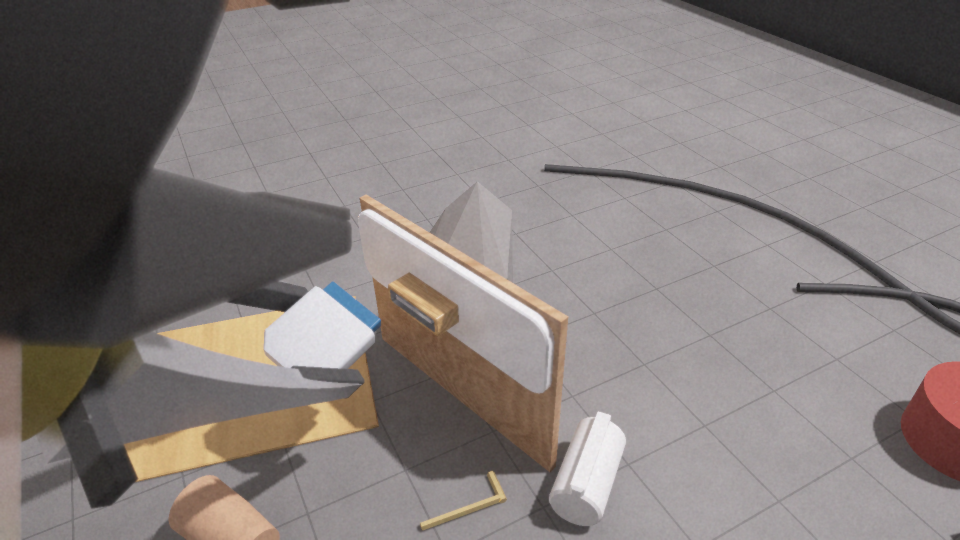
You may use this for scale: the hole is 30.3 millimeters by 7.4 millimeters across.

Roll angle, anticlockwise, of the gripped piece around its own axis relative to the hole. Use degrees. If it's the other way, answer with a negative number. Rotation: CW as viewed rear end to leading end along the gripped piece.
-20
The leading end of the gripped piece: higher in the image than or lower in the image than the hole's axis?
higher
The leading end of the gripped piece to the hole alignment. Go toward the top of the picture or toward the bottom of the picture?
down
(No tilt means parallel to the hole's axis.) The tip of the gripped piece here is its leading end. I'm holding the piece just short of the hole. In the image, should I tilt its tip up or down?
Down
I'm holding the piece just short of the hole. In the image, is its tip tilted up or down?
Up
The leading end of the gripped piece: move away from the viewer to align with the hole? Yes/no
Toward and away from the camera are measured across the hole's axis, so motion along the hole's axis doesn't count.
no
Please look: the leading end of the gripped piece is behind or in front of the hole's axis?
behind
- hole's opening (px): (411, 310)
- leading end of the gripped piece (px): (356, 303)
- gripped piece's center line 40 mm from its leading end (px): (289, 365)
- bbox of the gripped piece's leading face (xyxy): [332, 280, 381, 326]
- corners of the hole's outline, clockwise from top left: (389, 288), (434, 320), (435, 333), (391, 300)
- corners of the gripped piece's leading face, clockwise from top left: (332, 280), (381, 319), (381, 326), (333, 287)
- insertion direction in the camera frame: [0.71, -0.45, 0.54]
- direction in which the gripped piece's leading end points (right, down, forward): [0.61, -0.63, 0.48]
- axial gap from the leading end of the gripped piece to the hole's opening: 14 mm
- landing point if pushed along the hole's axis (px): (381, 288)
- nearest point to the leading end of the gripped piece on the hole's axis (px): (387, 326)
